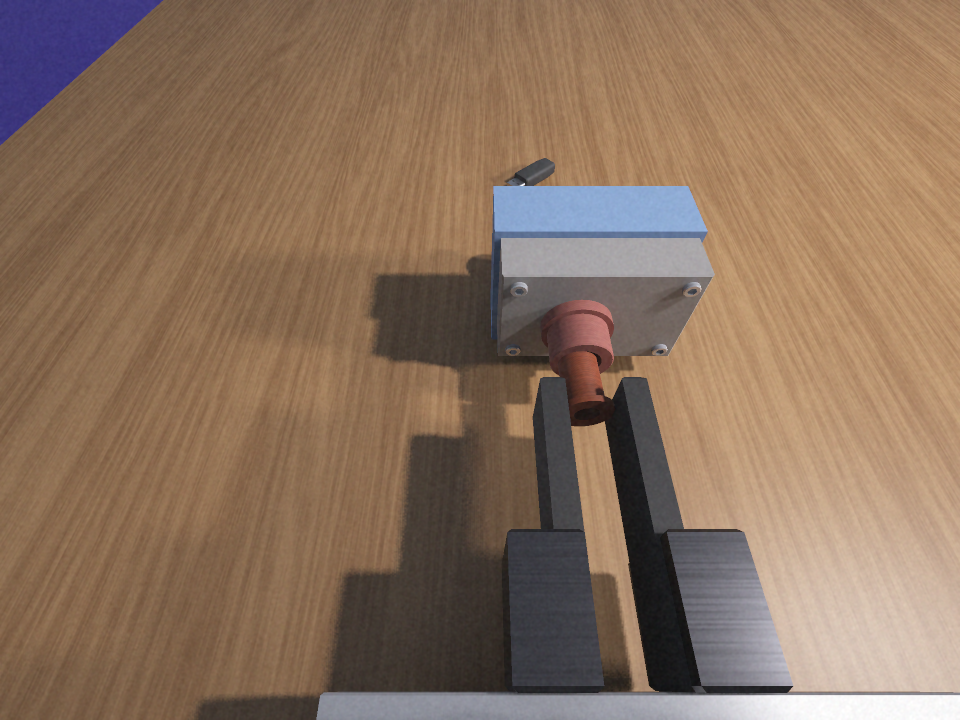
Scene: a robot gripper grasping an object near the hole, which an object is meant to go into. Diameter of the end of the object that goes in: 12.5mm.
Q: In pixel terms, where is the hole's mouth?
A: (581, 363)
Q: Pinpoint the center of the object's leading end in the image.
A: (577, 362)
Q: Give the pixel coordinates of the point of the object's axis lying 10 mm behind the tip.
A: (582, 389)
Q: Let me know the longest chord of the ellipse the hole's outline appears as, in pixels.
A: 40
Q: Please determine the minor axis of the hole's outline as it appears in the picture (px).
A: 22
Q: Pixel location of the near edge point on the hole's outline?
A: (580, 351)
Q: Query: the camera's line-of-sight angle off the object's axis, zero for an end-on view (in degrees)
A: 58
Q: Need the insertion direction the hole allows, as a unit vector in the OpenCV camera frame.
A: [0.00, -0.82, 0.58]
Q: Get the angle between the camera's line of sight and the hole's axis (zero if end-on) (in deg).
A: 56
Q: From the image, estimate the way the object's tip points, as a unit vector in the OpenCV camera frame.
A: [-0.04, -0.83, 0.56]
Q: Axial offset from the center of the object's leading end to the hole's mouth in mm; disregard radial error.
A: 2 mm
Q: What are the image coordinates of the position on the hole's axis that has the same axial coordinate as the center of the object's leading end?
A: (582, 366)
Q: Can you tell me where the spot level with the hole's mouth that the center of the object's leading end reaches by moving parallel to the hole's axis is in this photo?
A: (576, 358)
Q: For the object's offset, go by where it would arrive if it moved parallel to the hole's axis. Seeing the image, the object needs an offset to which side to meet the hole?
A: The right
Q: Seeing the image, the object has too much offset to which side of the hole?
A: The left
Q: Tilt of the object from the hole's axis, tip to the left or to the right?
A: left
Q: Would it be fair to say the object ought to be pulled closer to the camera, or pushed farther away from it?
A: pushed
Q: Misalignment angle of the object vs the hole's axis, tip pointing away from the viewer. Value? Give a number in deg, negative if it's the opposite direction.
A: -2
